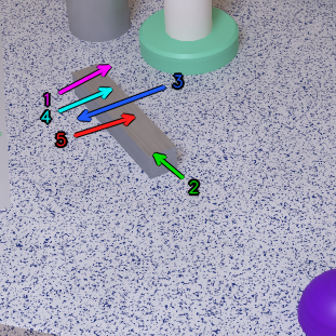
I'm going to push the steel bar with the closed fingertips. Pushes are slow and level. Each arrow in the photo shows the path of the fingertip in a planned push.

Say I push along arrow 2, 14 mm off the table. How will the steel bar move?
It slides along with almost no turn.
